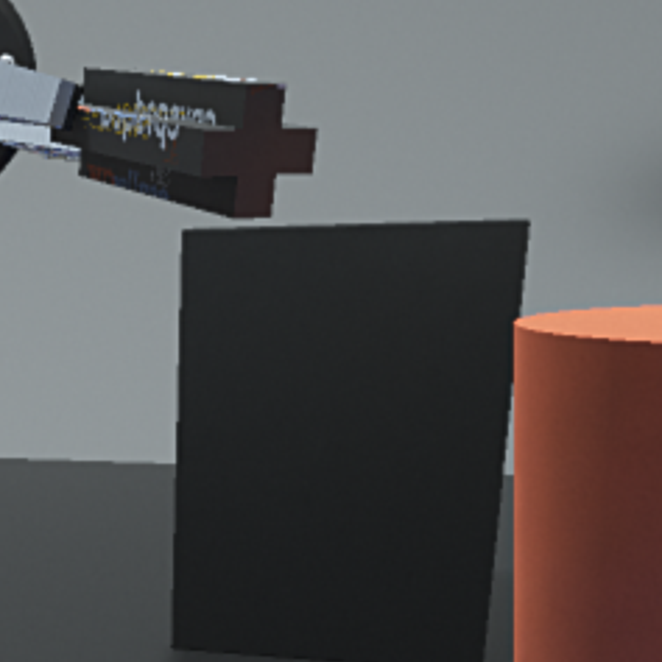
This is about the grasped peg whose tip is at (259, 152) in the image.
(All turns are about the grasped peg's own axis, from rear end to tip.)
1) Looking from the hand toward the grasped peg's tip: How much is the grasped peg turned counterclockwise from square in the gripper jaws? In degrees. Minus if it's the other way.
-16
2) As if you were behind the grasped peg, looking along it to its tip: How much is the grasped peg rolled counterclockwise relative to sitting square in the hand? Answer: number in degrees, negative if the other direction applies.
-16
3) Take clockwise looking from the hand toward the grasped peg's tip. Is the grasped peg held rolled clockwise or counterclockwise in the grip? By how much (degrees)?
clockwise, 16°
